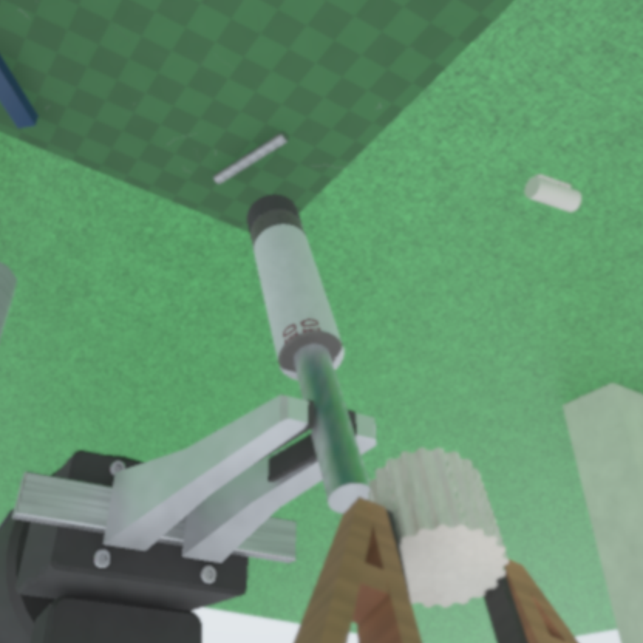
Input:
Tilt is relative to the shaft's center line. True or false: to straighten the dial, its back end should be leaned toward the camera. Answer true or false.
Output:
false
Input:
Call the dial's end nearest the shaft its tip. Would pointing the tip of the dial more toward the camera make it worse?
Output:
No
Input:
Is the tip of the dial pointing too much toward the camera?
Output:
No
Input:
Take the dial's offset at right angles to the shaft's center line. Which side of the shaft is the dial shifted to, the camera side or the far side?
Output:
The camera side, 8.0 mm.
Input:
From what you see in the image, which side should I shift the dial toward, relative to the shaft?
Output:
The left
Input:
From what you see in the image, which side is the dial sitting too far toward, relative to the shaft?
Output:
The right
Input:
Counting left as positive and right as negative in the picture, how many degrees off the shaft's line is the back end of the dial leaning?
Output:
6.0°
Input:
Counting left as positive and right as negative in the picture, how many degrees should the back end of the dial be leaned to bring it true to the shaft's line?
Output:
-6.0°
